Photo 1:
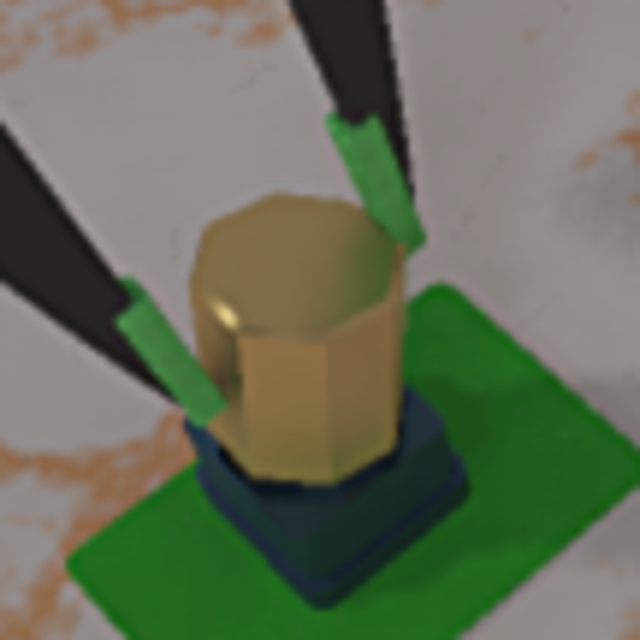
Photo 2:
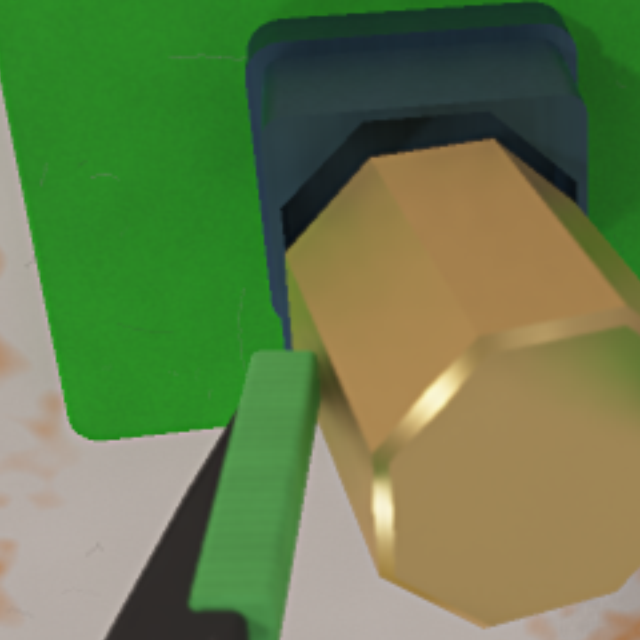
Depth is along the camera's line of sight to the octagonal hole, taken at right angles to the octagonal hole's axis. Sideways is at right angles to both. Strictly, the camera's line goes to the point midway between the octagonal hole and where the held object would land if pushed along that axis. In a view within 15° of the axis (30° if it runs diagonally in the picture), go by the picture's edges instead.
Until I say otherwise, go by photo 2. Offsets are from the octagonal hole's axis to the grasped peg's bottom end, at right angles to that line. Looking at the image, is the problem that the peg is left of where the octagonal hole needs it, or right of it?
It's left of it.
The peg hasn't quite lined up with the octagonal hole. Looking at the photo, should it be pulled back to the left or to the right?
It should be pulled back to the right.
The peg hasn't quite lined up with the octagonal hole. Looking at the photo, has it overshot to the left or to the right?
It has overshot to the left.
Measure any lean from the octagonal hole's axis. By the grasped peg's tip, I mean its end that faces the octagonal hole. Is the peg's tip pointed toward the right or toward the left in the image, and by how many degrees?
Toward the left, 11°
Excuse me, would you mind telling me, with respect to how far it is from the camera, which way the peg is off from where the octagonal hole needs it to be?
Too far from the camera
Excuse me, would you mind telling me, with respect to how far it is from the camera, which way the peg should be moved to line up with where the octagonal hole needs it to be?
Nearer the camera
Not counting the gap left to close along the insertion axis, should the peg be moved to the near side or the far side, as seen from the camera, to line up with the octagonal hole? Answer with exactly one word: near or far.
near
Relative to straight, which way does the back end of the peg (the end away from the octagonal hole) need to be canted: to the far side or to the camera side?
Camera side
